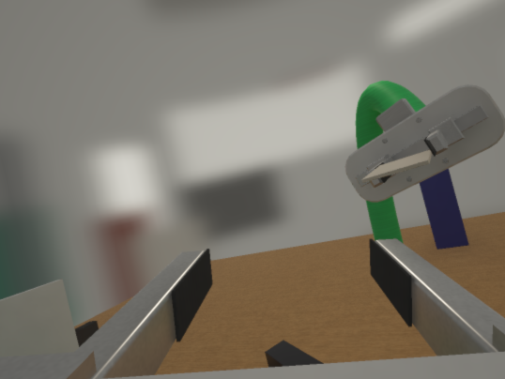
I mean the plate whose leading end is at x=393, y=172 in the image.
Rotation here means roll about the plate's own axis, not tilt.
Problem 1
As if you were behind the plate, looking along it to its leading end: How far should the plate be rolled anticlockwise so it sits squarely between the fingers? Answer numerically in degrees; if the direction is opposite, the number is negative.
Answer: -13
